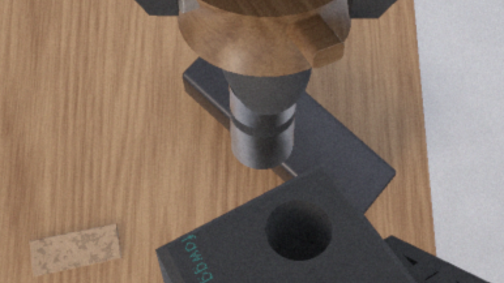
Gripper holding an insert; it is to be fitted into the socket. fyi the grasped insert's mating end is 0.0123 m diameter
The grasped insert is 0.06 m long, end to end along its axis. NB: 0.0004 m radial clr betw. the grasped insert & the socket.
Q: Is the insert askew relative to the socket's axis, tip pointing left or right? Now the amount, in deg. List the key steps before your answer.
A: Tip at [261, 145]
30 mm back along its center line: [264, 37]
If it were straight, that would be at [257, 38]
The difference has a component of 7.2 px right
At about 5.89 px/mm, that's 7.2 / 5.89 = 1.2 mm
Its rear end leans asin(1.2 / 30) = 2° that way, so its tip points left
Answer: 2 degrees left
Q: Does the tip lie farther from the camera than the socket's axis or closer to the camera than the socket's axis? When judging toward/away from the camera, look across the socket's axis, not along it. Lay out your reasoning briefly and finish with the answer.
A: Tip at [261, 145], socket at [298, 229]
Gap along the axis ≈ 9.4 mm
Pushed straight in, it lands at [263, 172]
Its miss has a component of 57.7 px farther from the camera
Scale that way ≈ 4.35 px/mm
Offset = 57.7 / 4.35 = 13.3 mm
Answer: Farther
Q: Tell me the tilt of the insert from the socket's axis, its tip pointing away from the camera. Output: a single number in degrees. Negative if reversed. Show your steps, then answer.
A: Tip at [261, 145]
30 mm back along its center line: [264, 37]
If it were straight, that would be at [257, 38]
The difference has a component of 0.8 px farther from the camera
At about 4.15 px/mm, that's 0.8 / 4.15 = 0.2 mm
Its rear end leans asin(0.2 / 30) = 0° that way
Answer: 0
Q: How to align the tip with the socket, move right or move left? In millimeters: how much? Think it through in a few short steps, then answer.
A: Tip at [261, 145], socket at [298, 229]
Gap along the axis ≈ 9.4 mm
Pushed straight in, it lands at [263, 172]
Its miss has a component of 34.6 px left
Scale that way ≈ 4.97 px/mm
Offset = 34.6 / 4.97 = 7.0 mm
Answer: 7.0 mm right
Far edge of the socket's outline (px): [297, 200]
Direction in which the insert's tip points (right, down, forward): [-0.03, 0.73, 0.68]
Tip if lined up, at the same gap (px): [299, 203]
